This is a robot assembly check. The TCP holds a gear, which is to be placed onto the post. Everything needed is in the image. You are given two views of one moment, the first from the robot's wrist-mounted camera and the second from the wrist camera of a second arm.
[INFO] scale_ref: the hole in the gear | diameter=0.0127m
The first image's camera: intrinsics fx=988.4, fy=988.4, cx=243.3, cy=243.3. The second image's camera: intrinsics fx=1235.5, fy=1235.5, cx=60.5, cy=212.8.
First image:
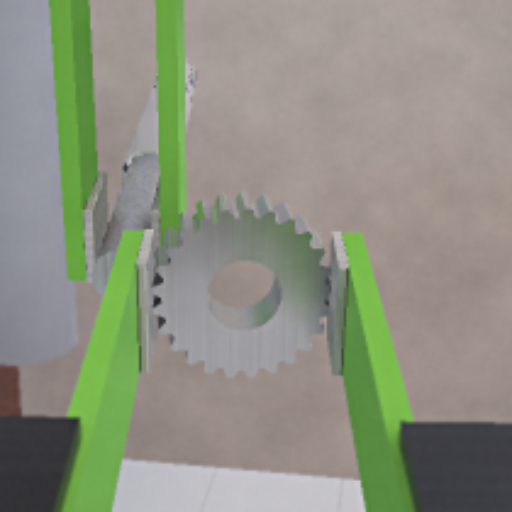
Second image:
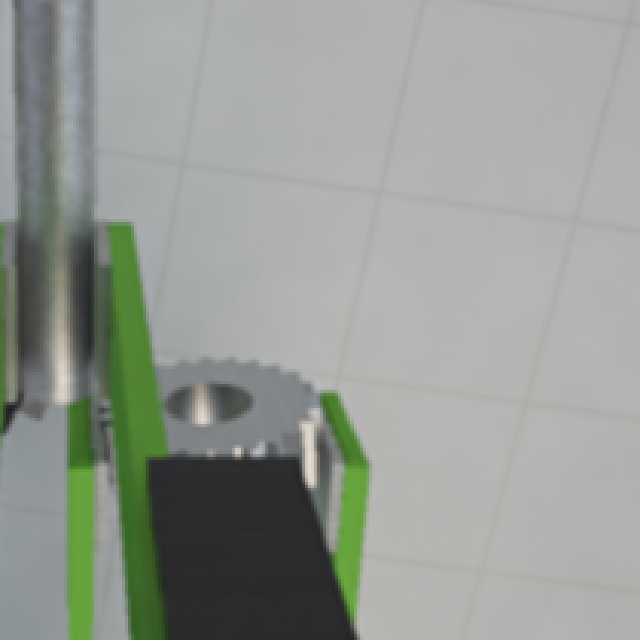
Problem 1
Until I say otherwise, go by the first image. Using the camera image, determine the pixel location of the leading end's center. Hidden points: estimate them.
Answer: (239, 275)
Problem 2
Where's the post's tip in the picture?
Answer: (121, 277)
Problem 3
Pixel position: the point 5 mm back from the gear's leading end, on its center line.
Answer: (241, 285)
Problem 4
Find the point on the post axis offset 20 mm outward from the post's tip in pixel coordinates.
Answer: (106, 329)
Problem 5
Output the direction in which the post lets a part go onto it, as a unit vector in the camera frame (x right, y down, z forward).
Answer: [0.00, -0.39, 0.92]
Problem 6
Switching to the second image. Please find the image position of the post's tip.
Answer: (56, 385)
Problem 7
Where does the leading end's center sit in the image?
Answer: (208, 402)
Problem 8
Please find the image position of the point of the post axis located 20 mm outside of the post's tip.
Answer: (57, 506)
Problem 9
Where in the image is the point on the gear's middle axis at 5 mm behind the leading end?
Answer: (210, 434)
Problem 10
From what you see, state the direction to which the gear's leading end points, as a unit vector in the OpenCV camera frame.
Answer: [-0.10, -0.95, -0.29]
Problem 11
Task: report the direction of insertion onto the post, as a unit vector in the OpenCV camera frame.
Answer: [0.00, -0.93, -0.36]
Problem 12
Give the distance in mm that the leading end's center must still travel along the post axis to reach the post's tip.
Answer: 1.9 mm
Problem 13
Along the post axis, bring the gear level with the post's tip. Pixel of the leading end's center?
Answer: (208, 390)
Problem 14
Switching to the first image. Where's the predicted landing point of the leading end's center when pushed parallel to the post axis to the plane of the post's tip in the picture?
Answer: (239, 270)
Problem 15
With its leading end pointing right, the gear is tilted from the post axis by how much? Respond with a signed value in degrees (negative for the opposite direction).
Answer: -5
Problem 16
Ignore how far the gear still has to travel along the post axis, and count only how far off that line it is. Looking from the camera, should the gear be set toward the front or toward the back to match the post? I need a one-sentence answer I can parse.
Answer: It should be set toward the back.
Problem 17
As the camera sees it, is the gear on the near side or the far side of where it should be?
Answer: the near side
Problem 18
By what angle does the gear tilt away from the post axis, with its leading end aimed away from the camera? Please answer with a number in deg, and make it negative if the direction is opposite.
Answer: 4
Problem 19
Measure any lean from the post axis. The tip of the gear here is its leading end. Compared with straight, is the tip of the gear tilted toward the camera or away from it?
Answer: The tip is tilted 4° away from the camera.
